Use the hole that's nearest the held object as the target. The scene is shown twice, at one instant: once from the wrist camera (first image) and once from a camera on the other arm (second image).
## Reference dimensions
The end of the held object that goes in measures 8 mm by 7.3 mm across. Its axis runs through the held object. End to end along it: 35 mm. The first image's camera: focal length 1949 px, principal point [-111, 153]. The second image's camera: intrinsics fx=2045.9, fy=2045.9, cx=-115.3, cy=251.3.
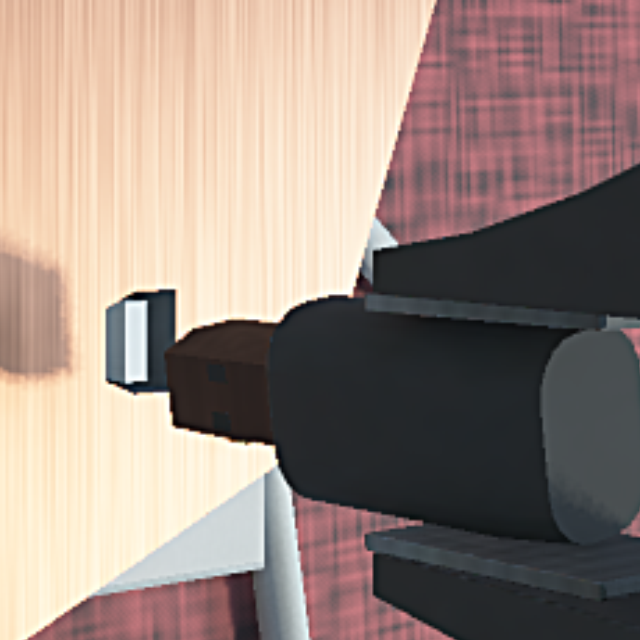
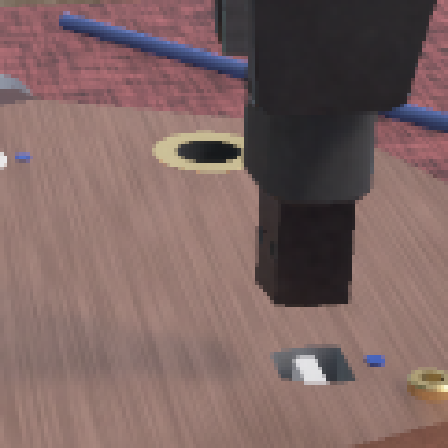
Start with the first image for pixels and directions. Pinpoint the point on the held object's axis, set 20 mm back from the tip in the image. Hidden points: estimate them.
[408, 408]
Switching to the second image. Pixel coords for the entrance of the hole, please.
[311, 364]
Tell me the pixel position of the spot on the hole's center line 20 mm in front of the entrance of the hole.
[322, 184]
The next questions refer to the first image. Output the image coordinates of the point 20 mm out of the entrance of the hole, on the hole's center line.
[328, 365]
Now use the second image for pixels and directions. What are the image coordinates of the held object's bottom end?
[299, 291]
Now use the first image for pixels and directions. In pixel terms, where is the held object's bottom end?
[201, 379]
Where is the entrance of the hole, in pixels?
[141, 342]
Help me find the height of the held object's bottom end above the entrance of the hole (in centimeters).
0.93 cm
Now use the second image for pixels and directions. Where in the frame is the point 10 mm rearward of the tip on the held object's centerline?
[305, 199]
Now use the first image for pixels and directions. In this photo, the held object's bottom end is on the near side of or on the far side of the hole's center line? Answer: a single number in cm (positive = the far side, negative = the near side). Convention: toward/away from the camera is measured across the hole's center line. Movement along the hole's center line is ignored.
-0.18
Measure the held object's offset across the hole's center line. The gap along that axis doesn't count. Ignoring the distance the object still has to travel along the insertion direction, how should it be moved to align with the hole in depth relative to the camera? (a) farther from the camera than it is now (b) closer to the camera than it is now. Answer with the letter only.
a
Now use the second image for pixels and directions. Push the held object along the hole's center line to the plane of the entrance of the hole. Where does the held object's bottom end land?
[294, 374]
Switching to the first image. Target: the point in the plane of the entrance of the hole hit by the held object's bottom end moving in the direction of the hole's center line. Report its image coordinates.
[121, 368]
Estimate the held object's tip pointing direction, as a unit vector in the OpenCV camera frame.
[-0.55, 0.00, 0.83]
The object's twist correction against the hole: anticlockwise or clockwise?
The twist correction is clockwise.
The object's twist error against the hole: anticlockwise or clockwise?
The twist error is anticlockwise.
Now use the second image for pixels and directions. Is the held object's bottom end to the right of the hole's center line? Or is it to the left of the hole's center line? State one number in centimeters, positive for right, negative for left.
-0.16
